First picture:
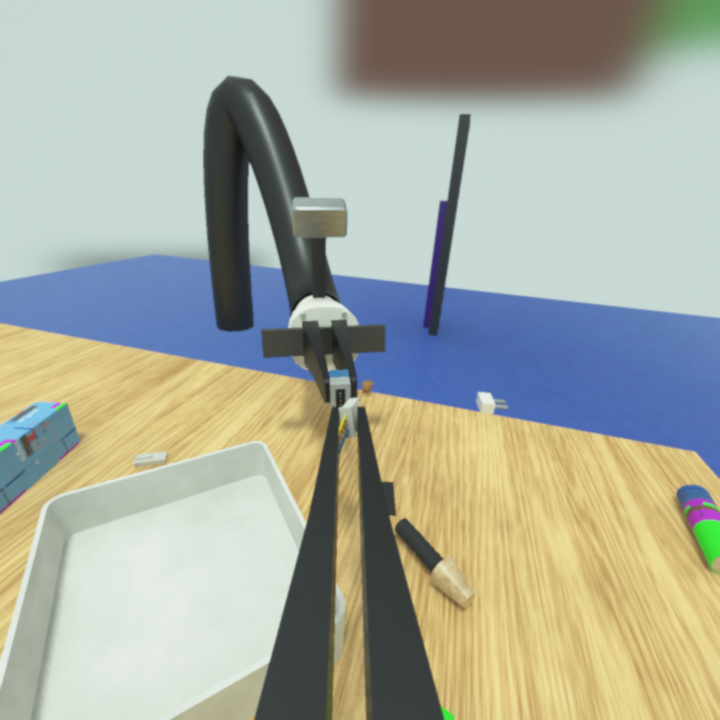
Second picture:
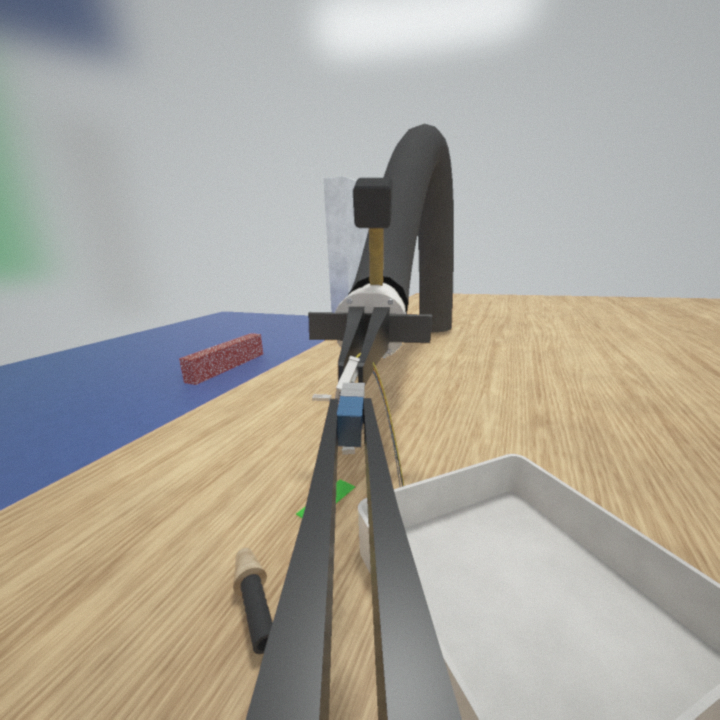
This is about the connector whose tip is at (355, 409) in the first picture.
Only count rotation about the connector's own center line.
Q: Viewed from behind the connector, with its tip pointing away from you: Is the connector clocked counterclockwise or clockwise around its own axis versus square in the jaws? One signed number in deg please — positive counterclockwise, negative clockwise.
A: 10
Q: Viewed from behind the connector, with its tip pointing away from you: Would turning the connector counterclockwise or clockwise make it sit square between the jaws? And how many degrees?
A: Clockwise, 10°
